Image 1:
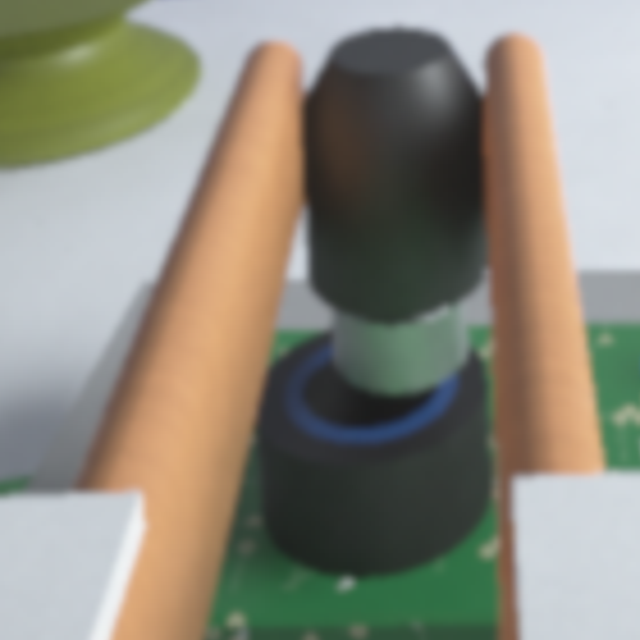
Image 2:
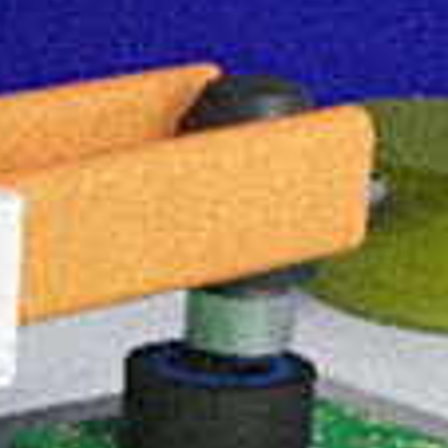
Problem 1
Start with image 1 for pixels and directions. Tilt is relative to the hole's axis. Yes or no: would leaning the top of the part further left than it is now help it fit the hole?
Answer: yes

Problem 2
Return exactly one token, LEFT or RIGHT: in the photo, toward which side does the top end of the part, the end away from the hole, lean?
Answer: RIGHT

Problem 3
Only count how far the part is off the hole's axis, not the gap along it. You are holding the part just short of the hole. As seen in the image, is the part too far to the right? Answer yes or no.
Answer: Yes

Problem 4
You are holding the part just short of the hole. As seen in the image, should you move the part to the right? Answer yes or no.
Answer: No
